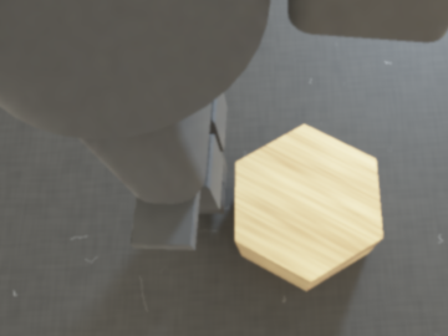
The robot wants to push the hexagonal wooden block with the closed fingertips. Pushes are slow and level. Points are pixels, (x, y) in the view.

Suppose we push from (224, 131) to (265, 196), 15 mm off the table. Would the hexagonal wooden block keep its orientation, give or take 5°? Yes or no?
No
